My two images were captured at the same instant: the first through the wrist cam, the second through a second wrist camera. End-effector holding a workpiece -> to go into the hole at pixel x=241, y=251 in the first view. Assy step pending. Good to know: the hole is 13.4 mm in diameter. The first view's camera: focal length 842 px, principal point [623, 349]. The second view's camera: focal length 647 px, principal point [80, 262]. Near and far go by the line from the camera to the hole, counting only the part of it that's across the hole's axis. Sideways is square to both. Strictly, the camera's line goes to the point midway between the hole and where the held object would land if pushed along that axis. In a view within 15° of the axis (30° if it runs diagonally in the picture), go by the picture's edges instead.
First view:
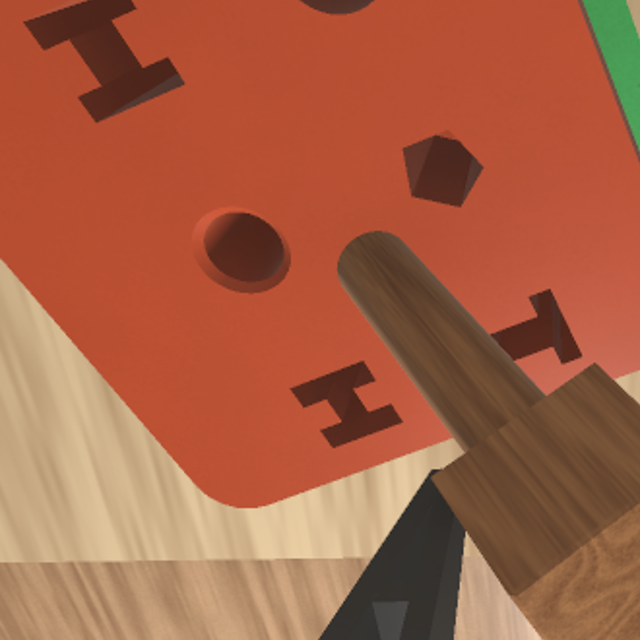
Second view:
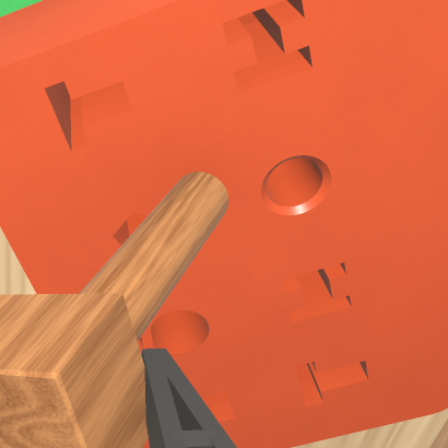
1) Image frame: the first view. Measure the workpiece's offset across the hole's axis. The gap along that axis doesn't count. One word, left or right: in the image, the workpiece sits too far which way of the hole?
right
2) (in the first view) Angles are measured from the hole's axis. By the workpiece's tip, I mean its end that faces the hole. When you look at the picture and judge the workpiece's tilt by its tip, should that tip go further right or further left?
The tip should go further right.
